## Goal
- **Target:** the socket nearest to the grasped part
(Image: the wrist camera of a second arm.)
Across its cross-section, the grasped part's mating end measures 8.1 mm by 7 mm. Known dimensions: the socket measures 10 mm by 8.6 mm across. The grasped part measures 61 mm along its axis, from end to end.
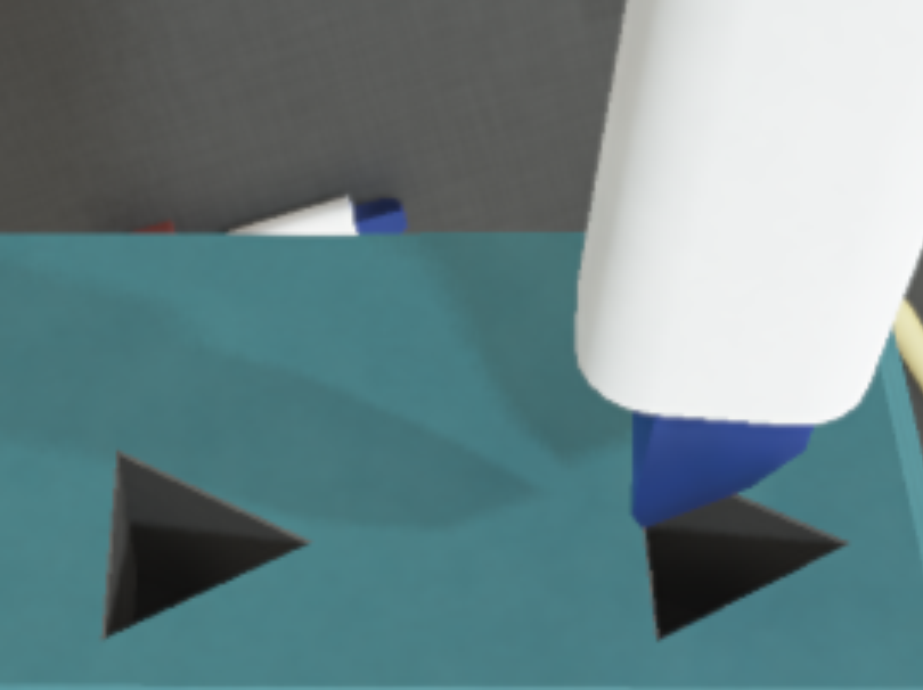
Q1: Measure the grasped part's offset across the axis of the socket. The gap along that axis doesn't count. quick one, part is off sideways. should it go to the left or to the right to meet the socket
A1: to the right

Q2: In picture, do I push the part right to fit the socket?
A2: Yes

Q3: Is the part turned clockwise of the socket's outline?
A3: Yes.

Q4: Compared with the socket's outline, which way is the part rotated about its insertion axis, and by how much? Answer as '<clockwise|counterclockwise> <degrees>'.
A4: clockwise 6

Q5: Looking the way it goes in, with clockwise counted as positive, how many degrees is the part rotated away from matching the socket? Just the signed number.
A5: +6
